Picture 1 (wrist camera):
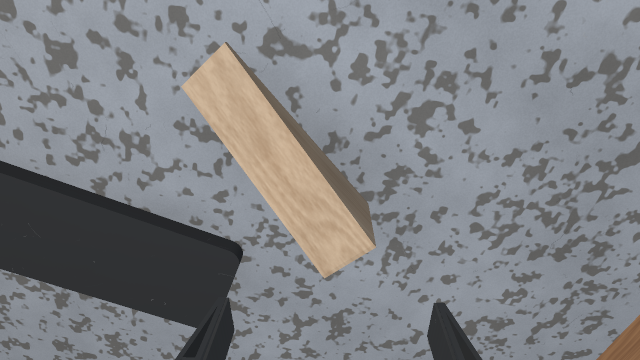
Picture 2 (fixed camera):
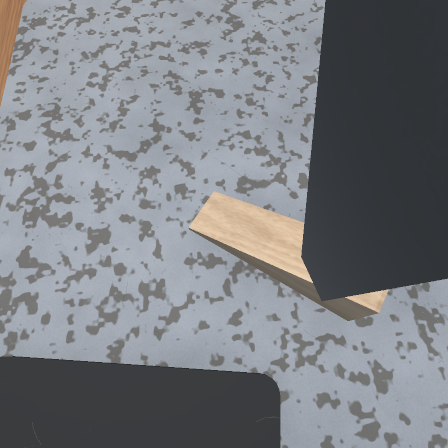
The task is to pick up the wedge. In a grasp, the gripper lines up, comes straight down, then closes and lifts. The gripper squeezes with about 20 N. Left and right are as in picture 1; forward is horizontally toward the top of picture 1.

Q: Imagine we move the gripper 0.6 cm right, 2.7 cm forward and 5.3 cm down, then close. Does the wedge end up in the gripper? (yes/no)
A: no

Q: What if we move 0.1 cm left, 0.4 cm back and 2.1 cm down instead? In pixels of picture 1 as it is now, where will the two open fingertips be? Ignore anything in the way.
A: (245, 280) and (413, 284)

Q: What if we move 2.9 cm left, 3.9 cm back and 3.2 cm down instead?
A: (200, 316) and (339, 320)

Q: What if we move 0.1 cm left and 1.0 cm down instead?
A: (237, 292) and (421, 296)
